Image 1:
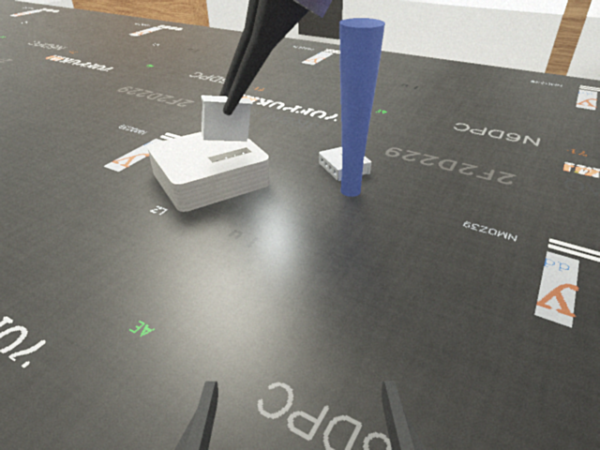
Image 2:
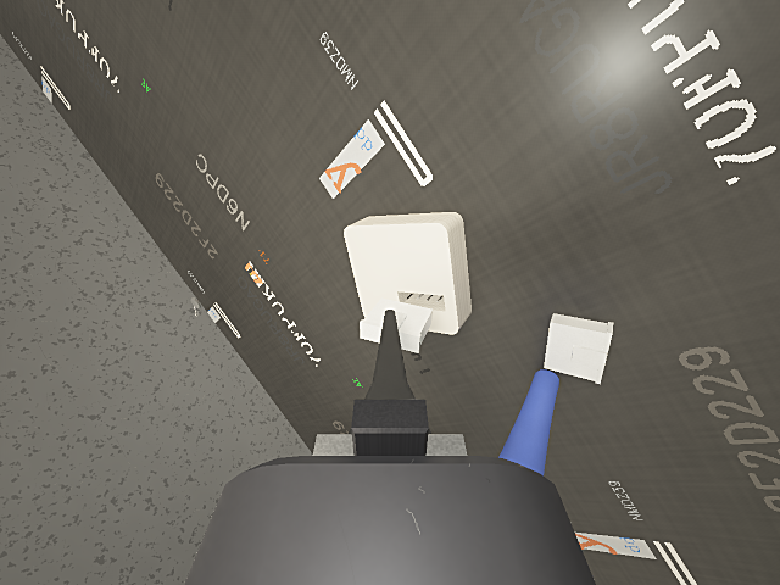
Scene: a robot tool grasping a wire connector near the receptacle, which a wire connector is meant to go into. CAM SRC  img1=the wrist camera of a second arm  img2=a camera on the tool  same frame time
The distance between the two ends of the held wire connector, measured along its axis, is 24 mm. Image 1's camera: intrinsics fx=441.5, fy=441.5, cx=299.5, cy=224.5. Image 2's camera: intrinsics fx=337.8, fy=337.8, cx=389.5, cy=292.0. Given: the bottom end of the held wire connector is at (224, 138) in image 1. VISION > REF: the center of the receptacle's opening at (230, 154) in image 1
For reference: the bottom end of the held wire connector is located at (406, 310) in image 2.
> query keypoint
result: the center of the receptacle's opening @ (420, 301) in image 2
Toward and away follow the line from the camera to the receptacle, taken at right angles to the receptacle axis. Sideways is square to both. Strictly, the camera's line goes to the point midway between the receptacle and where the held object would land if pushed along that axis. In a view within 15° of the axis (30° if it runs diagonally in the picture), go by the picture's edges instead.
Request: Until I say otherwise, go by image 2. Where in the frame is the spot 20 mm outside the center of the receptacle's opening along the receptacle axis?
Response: (401, 319)

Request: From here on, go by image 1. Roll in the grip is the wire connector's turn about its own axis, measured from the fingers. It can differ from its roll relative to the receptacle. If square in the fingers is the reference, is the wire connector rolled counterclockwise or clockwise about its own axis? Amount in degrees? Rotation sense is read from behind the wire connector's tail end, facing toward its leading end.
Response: 0°

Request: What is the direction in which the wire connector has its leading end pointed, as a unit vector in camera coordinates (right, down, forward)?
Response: [-0.16, 0.84, 0.52]

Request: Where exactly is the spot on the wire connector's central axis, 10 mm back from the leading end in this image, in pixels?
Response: (225, 123)

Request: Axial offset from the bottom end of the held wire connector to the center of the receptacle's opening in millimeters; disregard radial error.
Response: 11.3 mm

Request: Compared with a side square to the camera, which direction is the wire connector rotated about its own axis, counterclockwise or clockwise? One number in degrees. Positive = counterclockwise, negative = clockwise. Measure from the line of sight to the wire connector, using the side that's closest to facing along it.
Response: +11

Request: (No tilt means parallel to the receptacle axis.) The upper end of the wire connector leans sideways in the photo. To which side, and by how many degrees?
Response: Right, 10°

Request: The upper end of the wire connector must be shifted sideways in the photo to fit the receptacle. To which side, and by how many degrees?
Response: Left, 10°

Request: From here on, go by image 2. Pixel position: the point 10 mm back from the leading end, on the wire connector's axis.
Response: (399, 320)

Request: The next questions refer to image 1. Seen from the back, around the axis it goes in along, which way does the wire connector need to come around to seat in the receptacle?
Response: Counterclockwise

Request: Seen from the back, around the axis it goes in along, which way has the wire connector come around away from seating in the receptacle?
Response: Clockwise

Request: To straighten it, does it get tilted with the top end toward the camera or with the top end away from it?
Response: Top toward

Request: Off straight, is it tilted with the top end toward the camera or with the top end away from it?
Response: Top away

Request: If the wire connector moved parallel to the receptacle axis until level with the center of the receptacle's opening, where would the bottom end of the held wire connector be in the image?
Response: (226, 155)

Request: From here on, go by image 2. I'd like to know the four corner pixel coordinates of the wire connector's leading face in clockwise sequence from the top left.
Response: (381, 297), (433, 308), (431, 323), (381, 311)

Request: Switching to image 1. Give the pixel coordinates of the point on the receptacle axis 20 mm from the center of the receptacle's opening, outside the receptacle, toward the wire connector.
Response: (226, 124)

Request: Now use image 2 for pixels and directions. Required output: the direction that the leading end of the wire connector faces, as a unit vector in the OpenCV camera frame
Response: [0.36, -0.46, 0.81]

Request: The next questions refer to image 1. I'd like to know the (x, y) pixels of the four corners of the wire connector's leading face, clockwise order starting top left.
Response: (201, 135), (244, 136), (247, 142), (203, 140)

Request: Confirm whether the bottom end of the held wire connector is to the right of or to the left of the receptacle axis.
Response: Left

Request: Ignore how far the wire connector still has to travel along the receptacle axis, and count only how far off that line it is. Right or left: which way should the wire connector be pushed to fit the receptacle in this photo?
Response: It should be pushed to the right.

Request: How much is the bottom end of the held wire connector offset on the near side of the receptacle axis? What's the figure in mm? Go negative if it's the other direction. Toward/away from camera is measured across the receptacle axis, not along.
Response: +0.5

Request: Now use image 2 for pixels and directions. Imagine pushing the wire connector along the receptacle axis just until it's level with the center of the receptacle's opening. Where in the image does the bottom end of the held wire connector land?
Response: (416, 300)

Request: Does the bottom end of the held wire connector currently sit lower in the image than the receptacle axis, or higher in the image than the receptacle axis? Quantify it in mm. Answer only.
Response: 1.8 mm higher
